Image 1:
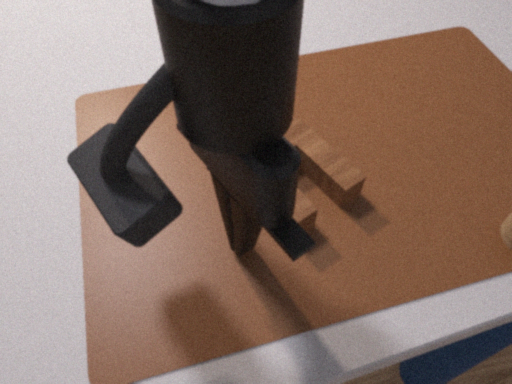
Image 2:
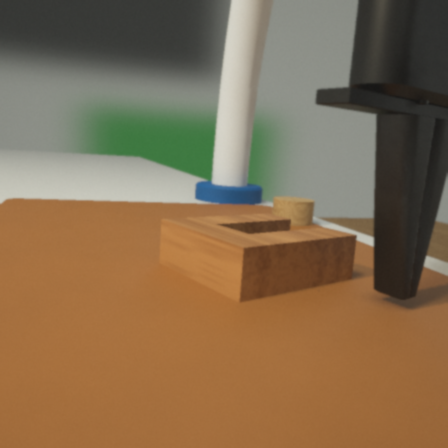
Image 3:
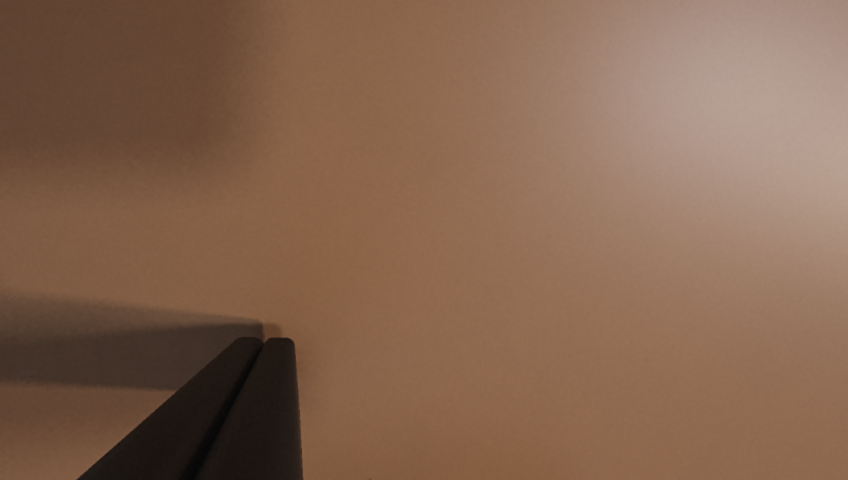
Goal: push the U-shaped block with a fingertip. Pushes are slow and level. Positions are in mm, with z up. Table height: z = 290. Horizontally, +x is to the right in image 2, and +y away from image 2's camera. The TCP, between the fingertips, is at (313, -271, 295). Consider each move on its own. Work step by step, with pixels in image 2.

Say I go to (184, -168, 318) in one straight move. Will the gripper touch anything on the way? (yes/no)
Path of the gripper's tip: (394, 294) to (163, 203)
Height above the table: 5 mm to 28 mm
After 31 mm, a finger hits the U-shaped block at (331, 237).
Answer: yes

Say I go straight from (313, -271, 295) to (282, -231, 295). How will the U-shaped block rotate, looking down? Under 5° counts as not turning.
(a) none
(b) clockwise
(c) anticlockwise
Center of mass: (250, 249)
Path: (394, 294) to (315, 268)
Looking along the push, its line passes 30 mm right of the center of mass.
Pushing on the right turns it counterclockwise.
Answer: c

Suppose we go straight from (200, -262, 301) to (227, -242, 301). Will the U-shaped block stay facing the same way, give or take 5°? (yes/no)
Center of mass: (250, 249)
Path: (168, 264) to (221, 257)
The line of the push goes through the center of mass.
That leaves almost no lever to turn it.
Answer: yes

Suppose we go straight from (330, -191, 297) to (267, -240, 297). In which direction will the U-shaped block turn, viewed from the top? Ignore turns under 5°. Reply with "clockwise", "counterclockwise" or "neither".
Center of mass: (250, 249)
Path: (374, 254) to (291, 267)
Looking along the push, its line passes 22 mm left of the center of mass.
Pushing on the left turns it clockwise.
Answer: clockwise

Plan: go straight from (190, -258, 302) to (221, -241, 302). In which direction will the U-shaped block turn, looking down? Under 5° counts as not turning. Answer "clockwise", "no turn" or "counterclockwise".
Center of mass: (250, 249)
Path: (150, 258) to (210, 254)
The line of the push goes through the center of mass.
That leaves almost no lever to turn it.
Answer: no turn

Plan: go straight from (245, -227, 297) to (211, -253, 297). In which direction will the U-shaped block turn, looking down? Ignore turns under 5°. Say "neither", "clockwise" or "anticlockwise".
Center of mass: (250, 249)
Path: (252, 259) to (191, 267)
The line of the push goes through the center of mass.
That leaves almost no lever to turn it.
Answer: neither
